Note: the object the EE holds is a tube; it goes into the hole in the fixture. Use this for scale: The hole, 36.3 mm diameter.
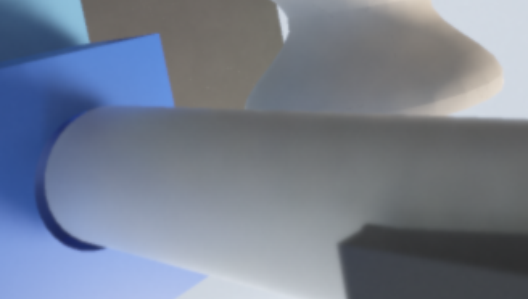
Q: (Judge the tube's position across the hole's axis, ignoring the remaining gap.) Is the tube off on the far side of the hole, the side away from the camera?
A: Yes
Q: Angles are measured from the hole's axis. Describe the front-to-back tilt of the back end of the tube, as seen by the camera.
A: Leaning toward the camera
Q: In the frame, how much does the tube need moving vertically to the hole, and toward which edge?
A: 1.6 mm, toward the bottom edge
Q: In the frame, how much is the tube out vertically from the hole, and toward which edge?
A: 1.6 mm, toward the top edge
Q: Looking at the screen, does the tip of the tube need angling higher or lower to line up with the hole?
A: Lower
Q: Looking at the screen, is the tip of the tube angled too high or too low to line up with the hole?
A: Too high
